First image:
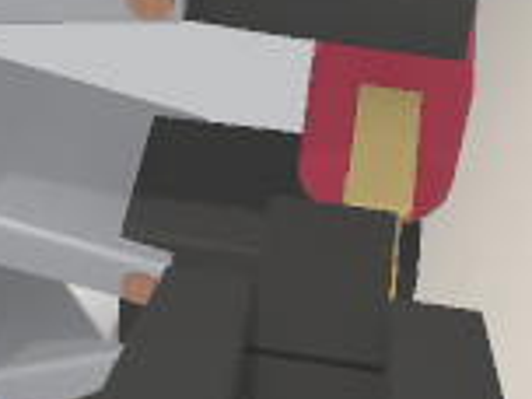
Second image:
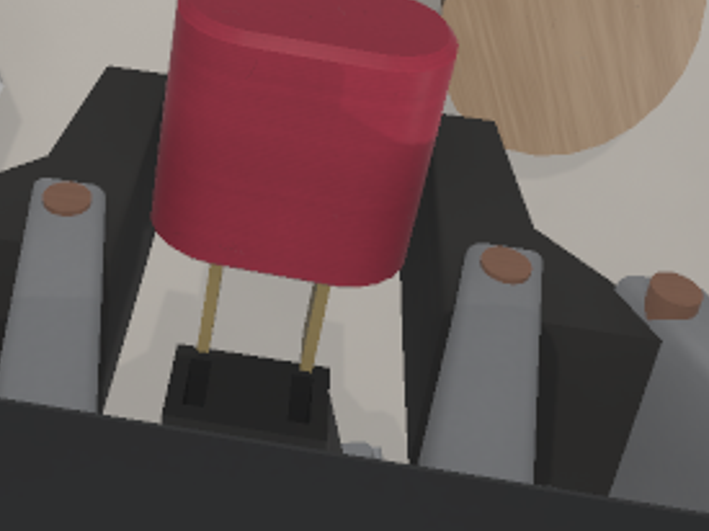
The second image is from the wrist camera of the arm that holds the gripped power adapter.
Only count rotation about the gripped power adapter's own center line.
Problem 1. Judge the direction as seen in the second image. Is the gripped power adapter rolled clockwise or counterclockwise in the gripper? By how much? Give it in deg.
0.0°
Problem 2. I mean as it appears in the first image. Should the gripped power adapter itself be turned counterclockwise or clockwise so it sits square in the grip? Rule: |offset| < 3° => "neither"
neither
